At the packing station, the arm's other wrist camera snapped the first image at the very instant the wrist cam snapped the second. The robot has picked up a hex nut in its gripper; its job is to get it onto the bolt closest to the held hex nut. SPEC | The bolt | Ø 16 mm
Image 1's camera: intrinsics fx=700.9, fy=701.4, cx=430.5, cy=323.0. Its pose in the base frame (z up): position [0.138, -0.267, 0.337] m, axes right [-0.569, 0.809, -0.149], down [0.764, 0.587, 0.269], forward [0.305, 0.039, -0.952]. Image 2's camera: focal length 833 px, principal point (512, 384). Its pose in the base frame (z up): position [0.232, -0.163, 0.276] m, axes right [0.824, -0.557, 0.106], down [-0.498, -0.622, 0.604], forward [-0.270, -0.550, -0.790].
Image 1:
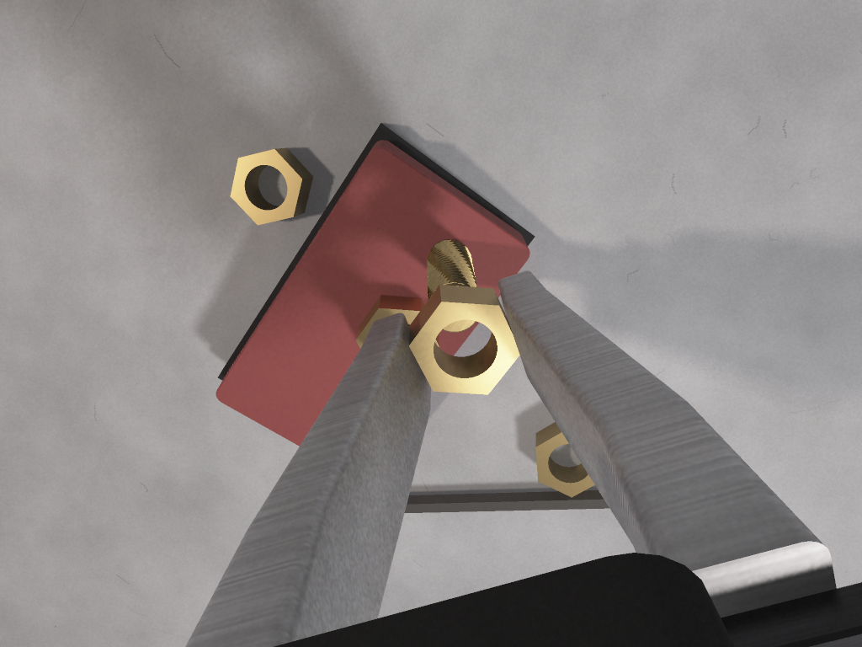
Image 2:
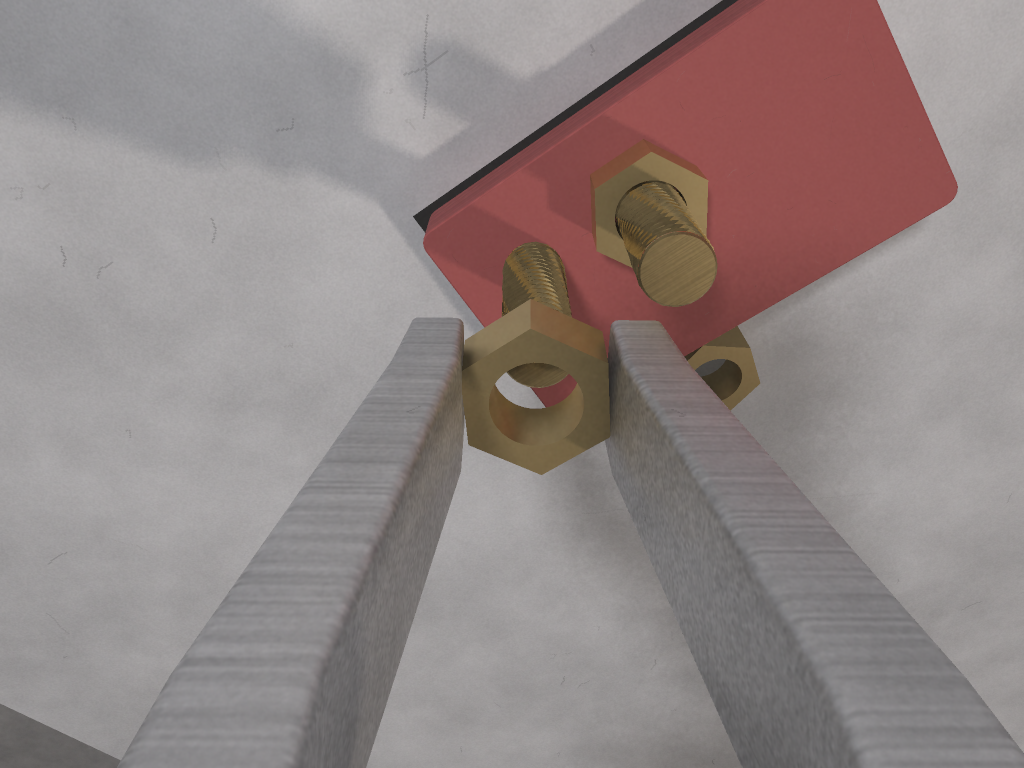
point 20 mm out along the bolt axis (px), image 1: (457, 335)
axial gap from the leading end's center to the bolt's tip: 11 mm
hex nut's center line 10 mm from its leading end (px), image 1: (464, 343)
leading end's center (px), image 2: (535, 370)
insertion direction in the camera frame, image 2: [0.00, -0.47, 0.88]
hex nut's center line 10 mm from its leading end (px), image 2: (536, 395)
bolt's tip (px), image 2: (538, 355)
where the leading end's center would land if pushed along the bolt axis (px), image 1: (459, 314)
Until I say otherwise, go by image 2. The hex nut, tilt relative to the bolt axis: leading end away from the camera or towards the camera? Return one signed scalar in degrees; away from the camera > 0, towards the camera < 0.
0
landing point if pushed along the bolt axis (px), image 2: (534, 345)
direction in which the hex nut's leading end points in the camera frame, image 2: [0.02, -0.47, 0.88]
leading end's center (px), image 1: (461, 329)
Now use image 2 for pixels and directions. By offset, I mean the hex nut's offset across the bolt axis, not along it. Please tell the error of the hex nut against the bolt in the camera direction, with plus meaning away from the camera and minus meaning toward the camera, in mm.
-2 mm
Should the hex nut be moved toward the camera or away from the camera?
away from the camera
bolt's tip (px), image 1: (454, 308)
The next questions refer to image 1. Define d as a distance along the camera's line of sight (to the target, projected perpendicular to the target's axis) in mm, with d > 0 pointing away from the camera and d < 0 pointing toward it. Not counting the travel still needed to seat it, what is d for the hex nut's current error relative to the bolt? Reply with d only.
2
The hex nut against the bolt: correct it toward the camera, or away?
toward the camera
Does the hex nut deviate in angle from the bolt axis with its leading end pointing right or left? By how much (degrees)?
left, 1°
